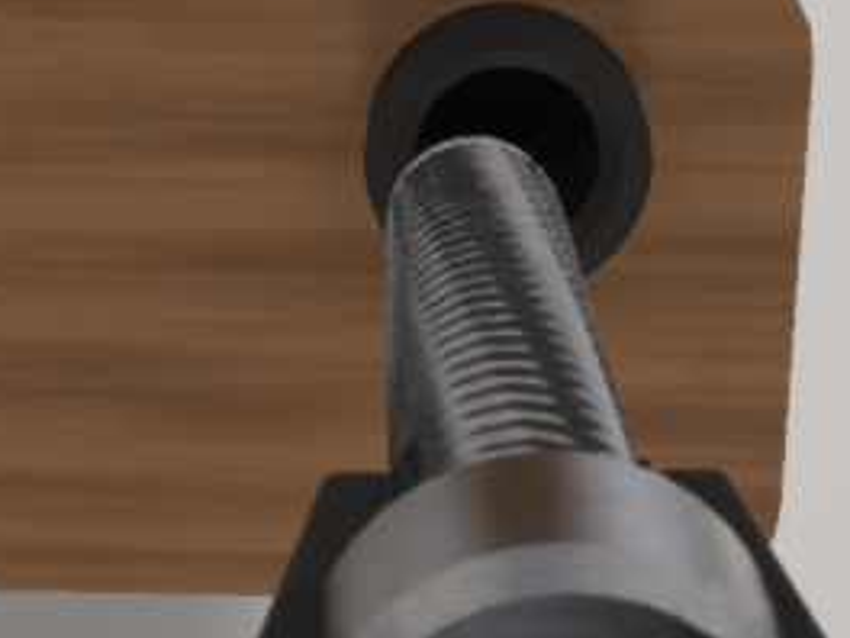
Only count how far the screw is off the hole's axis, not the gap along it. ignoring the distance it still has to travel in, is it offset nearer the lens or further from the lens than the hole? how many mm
further from the lens, 2.6 mm
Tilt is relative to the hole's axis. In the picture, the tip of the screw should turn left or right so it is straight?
right
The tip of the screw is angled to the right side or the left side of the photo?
It is angled to the left side.
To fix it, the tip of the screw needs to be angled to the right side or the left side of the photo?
It needs to be angled to the right side.
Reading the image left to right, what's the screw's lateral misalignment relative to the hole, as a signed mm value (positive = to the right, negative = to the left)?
-3.6 mm
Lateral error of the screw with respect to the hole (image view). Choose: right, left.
Left
